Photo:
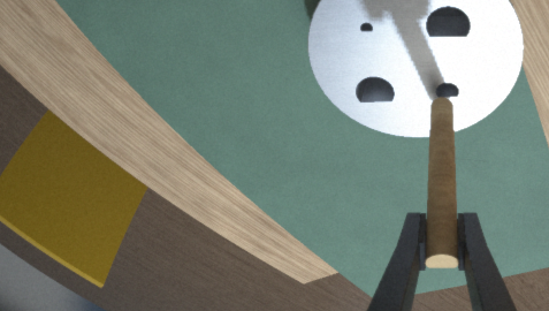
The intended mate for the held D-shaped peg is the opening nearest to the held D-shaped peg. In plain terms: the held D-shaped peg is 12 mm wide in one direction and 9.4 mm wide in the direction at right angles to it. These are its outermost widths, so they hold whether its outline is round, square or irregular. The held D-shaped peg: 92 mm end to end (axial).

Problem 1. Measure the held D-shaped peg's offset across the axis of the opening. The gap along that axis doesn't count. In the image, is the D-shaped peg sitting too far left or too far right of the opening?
Left

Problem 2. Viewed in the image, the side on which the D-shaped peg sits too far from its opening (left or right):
Left

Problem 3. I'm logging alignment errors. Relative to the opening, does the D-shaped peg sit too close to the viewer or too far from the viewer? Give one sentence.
It sits too far from the viewer.
